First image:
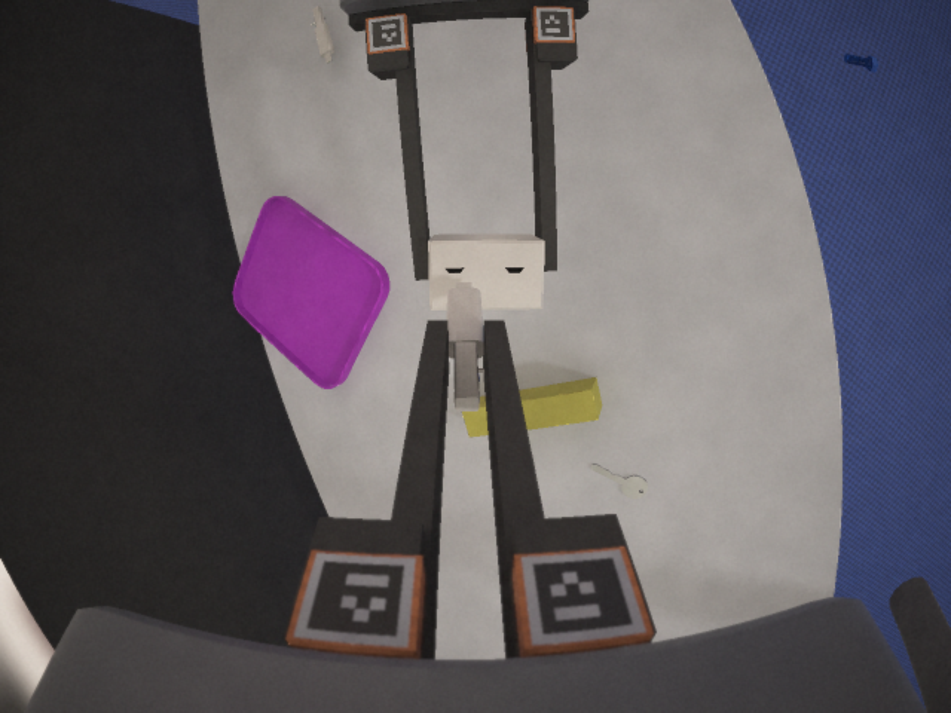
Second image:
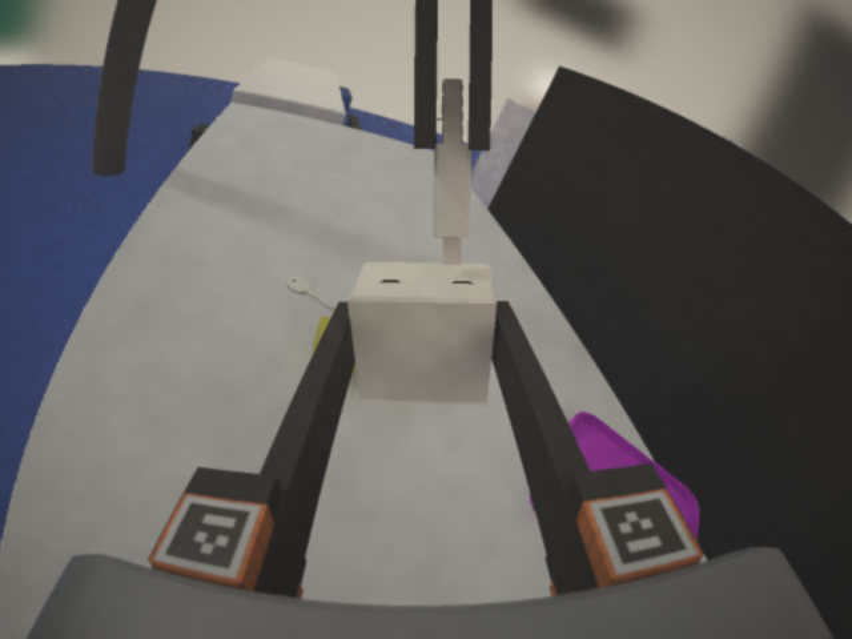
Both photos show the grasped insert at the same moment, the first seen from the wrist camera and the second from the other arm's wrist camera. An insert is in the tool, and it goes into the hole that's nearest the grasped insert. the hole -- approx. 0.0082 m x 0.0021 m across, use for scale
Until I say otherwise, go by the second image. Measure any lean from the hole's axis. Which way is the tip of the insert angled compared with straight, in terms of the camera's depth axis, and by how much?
Toward the camera, 21.6°

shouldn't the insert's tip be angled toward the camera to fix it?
no

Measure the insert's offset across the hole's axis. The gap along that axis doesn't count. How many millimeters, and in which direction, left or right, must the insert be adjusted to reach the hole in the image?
4 mm, right

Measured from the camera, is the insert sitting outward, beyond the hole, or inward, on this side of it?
Outward

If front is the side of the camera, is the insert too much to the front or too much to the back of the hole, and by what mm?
Too much to the back, 5 mm.

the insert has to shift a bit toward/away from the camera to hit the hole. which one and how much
toward, 5 mm
